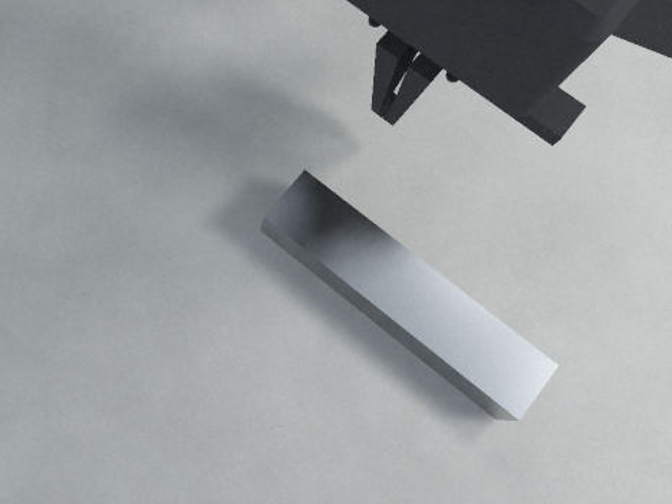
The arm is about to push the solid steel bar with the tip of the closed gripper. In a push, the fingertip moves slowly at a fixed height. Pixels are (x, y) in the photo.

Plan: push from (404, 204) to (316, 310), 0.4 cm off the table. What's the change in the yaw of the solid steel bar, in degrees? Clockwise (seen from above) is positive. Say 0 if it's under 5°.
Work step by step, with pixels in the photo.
In the photo, it goes mostly down.
The center of mass is at (399, 293). Projected to the push's height, it's at (395, 296).
The push's line passes left of the center of mass.
Pushing down, left of the center of mass, turns it counterclockwise.
Answer: -38
